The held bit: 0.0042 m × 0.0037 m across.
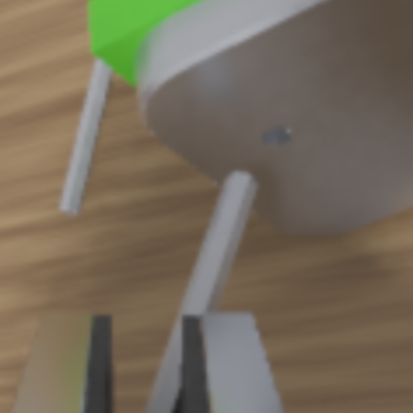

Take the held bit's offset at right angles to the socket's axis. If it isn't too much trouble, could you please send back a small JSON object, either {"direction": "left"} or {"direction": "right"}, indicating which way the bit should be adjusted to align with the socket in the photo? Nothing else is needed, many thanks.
{"direction": "right"}

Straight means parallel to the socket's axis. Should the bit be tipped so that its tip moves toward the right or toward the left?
Its tip should move toward the left.

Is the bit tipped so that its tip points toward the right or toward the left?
Its tip points toward the right.

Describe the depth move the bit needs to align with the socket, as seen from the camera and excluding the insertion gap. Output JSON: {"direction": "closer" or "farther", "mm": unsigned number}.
{"direction": "farther", "mm": 1}

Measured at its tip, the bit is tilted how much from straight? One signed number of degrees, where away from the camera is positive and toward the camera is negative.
+12°

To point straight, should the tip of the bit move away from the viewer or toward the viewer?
toward
